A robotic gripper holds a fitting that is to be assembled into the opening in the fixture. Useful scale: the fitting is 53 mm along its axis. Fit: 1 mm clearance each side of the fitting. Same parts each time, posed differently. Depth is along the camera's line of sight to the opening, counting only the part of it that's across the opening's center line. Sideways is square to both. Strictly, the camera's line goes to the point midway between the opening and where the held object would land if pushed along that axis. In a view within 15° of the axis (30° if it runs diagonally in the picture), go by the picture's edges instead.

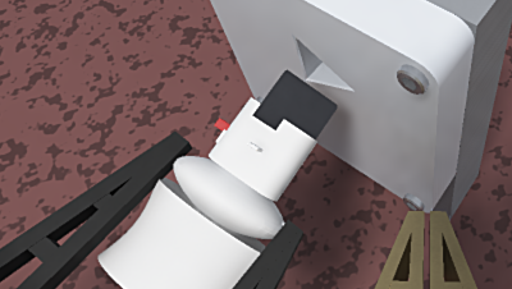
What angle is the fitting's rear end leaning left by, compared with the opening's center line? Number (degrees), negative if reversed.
-7

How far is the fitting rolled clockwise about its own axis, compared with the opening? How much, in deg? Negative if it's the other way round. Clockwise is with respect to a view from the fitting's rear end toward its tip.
11

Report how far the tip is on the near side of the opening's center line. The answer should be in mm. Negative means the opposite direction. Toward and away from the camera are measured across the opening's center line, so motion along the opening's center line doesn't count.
3.3

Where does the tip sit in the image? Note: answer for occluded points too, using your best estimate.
[308, 85]

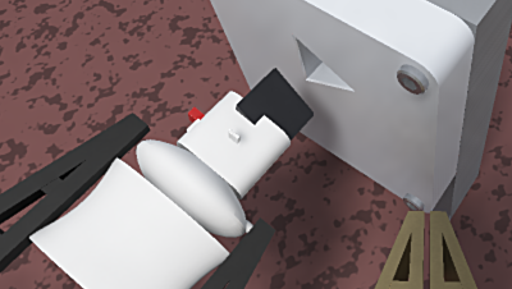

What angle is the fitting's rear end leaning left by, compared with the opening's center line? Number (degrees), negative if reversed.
1

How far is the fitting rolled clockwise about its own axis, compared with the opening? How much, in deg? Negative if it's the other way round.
18

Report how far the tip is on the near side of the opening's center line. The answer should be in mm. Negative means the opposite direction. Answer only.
-1.6

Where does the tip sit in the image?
[287, 90]

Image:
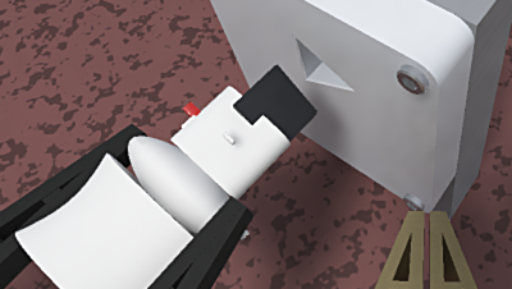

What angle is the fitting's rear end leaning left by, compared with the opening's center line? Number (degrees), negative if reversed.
2

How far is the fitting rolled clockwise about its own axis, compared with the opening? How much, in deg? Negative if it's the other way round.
22

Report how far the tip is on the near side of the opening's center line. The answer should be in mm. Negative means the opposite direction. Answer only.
6.8

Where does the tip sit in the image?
[290, 86]

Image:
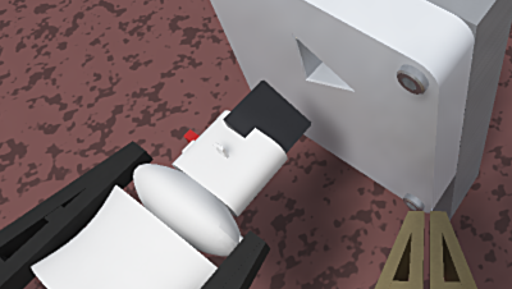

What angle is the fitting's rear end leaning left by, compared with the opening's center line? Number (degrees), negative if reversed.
0

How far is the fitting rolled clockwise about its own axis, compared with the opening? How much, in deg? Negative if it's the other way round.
0

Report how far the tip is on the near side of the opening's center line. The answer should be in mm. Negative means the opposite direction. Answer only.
0.0

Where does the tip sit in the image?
[284, 104]

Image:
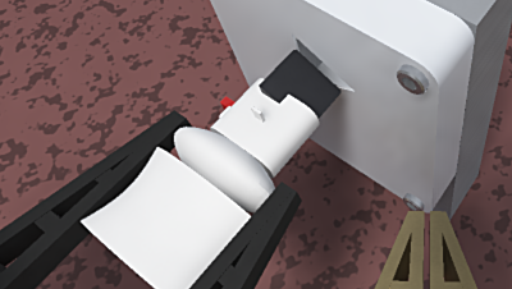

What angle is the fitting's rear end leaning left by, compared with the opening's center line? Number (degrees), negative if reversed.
0

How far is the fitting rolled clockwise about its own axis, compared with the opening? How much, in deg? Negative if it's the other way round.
0

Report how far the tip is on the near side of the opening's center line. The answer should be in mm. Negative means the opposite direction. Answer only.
0.2

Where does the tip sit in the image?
[314, 74]

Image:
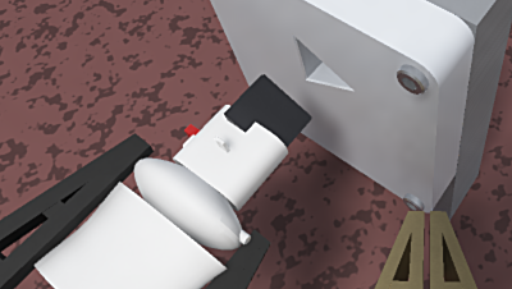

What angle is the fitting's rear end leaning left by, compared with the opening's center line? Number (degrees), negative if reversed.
0

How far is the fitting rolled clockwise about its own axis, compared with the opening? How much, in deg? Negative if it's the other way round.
0

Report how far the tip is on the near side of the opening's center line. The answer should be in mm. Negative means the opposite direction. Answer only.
0.5

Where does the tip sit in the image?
[284, 99]

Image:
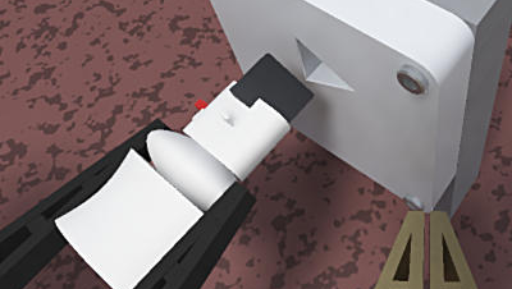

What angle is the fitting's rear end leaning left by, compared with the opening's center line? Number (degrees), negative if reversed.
1

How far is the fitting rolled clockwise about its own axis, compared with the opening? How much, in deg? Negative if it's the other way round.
-1

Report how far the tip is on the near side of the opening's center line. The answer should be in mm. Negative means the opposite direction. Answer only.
-2.3

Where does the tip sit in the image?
[289, 76]

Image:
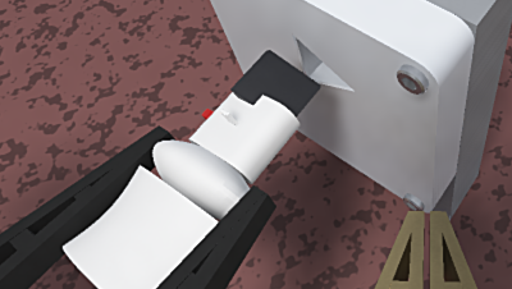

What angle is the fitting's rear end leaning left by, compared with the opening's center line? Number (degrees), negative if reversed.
-2

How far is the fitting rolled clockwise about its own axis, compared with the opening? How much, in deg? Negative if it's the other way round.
-16

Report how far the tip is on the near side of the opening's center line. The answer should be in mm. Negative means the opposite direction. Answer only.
4.7

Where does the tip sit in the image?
[295, 74]
